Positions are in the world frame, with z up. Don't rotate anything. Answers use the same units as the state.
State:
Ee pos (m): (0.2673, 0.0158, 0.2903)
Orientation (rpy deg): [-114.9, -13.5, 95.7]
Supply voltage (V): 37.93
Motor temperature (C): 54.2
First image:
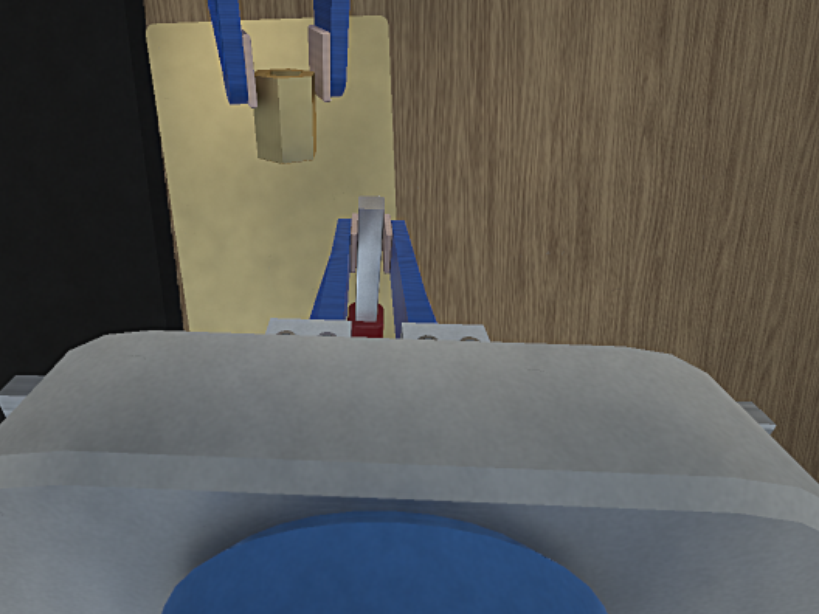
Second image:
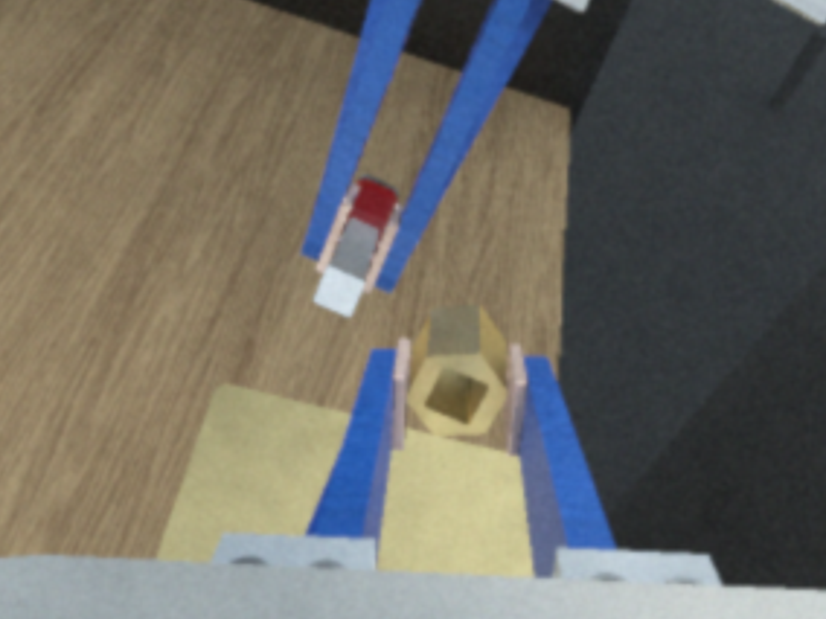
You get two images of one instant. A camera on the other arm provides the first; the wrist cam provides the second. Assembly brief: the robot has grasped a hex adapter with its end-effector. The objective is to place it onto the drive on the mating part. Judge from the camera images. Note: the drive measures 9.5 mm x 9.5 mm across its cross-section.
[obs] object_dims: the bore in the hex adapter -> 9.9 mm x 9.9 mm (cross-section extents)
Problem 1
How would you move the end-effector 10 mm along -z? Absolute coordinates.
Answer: (0.2673, 0.0158, 0.2803)
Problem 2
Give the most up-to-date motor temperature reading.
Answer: 54.2 C
